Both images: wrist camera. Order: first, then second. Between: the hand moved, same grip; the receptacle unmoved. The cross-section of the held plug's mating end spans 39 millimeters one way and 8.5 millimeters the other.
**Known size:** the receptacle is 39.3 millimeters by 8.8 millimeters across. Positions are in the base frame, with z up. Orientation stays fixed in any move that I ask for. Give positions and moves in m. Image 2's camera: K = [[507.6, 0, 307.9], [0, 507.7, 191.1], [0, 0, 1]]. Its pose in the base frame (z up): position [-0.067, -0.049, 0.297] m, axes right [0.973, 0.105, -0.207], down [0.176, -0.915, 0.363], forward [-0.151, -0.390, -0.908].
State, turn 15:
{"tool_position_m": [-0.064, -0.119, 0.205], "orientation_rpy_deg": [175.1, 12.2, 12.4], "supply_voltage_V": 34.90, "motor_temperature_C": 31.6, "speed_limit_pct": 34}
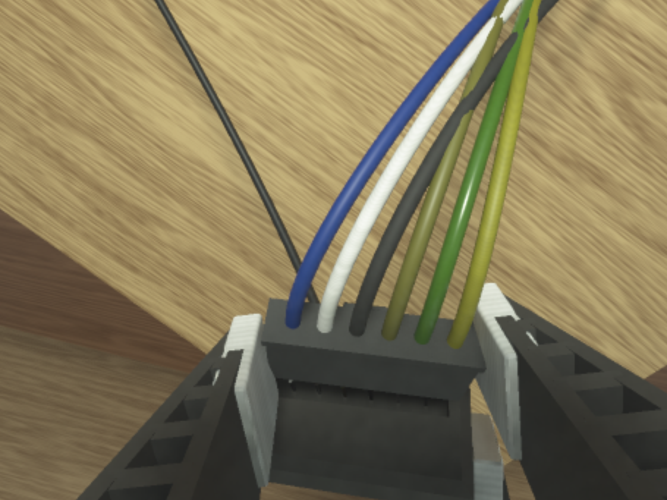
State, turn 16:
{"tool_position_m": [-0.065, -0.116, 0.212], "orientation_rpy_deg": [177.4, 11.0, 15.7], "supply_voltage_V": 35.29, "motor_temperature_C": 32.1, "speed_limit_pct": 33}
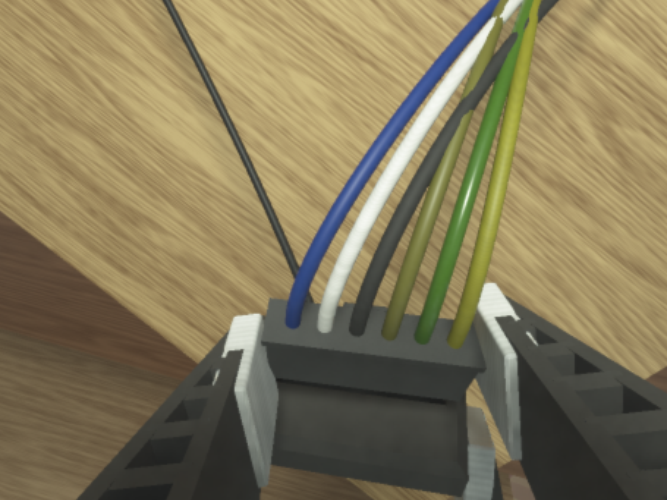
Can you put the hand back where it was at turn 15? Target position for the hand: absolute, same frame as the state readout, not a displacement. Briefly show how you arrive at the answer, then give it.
Now at [-0.065, -0.116, 0.212]
Move by [0.001, -0.003, -0.007]
x: -0.065 + 0.001 = -0.064
y: -0.116 - 0.003 = -0.119
z: 0.212 - 0.007 = 0.205
Answer: [-0.064, -0.119, 0.205]
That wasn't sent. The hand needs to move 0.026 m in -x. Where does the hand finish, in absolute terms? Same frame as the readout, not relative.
[-0.091, -0.116, 0.212]
